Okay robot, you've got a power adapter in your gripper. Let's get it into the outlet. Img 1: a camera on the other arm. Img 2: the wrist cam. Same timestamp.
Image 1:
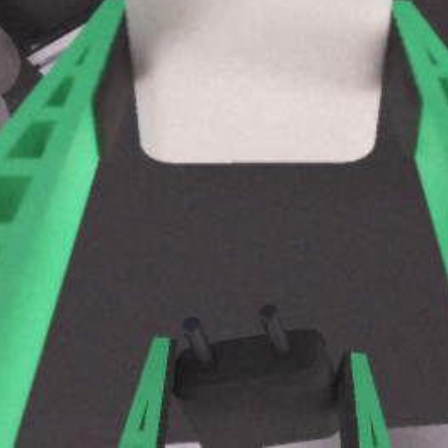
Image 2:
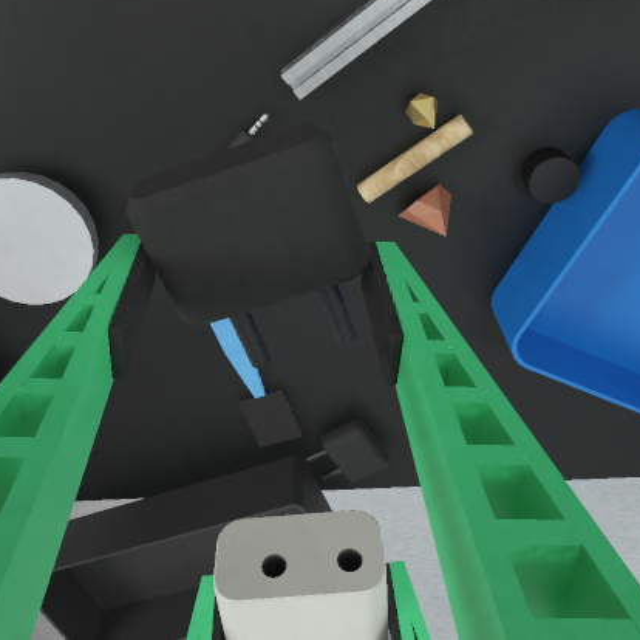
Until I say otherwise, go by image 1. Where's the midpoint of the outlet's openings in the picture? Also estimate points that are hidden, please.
(241, 130)

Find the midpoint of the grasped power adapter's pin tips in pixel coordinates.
(229, 317)

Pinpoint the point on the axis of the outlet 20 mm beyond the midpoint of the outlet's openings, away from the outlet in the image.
(241, 205)

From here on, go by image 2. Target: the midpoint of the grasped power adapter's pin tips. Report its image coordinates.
(304, 350)

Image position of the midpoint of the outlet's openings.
(311, 562)

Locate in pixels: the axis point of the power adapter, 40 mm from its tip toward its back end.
(235, 188)

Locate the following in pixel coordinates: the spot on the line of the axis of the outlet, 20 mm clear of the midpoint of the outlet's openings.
(305, 507)

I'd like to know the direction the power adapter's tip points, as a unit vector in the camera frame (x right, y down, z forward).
[0.33, 0.84, 0.44]

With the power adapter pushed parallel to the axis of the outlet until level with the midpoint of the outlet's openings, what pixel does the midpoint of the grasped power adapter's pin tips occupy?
(324, 547)

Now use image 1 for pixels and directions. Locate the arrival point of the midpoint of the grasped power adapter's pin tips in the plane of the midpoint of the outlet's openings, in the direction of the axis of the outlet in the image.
(223, 115)

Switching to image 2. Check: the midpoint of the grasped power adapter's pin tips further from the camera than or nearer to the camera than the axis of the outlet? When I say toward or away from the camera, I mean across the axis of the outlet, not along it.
further

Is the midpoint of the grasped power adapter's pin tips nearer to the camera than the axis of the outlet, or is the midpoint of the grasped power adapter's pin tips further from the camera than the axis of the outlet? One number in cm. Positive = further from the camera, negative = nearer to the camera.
0.39

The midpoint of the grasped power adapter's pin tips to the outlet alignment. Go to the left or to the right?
left

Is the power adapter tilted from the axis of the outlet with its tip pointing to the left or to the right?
right

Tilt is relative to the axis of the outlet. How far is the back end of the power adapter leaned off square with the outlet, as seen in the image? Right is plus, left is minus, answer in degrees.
-14°

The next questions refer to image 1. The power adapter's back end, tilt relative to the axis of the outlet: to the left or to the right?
right
